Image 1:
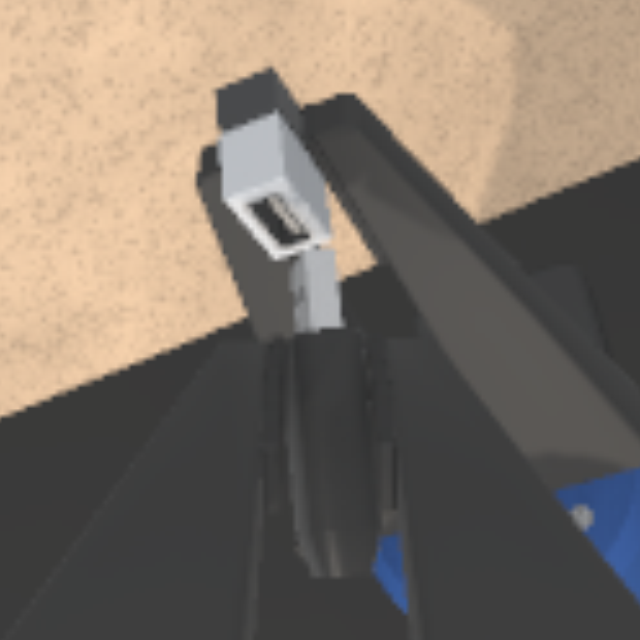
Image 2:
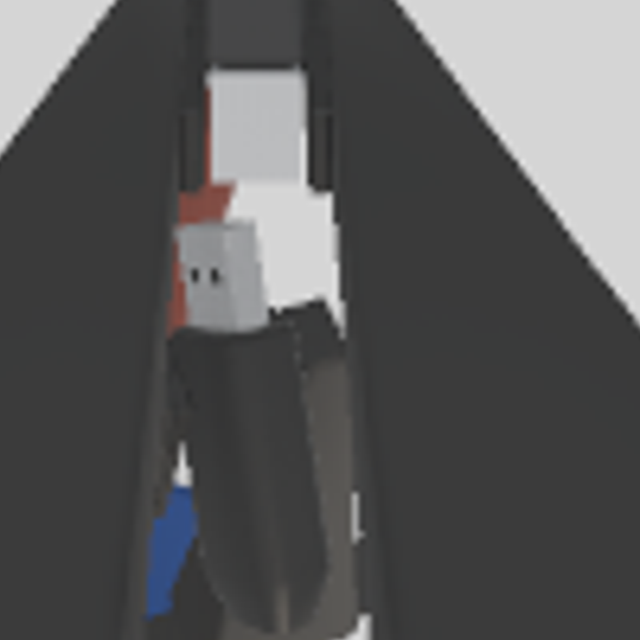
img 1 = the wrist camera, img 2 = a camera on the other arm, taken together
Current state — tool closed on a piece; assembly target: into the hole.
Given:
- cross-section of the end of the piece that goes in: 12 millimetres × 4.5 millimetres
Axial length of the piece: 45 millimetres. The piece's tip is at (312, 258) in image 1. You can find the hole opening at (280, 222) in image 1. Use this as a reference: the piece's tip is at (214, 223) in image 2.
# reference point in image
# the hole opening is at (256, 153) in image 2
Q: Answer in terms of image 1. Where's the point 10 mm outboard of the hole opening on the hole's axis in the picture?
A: (286, 276)
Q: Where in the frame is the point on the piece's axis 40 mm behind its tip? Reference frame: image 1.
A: (339, 540)
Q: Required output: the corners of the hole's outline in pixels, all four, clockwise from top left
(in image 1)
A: (246, 205), (277, 193), (312, 238), (282, 248)
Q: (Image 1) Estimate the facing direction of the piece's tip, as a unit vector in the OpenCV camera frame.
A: [-0.09, -0.97, 0.22]
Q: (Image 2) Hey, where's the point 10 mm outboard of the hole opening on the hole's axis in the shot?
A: (256, 232)
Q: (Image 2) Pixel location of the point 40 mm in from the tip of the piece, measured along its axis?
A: (266, 573)
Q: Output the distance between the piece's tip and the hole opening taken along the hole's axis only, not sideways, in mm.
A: 9.7 mm
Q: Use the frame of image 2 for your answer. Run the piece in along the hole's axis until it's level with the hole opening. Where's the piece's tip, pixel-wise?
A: (213, 147)
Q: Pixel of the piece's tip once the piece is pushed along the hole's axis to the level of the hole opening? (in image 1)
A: (305, 205)
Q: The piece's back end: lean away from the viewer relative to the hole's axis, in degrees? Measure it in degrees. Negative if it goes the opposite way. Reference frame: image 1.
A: 22
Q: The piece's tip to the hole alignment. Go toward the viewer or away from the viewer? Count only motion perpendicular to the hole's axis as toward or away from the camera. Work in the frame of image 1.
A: away
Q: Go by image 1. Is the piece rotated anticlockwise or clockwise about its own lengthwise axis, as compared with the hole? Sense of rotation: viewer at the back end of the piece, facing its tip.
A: clockwise
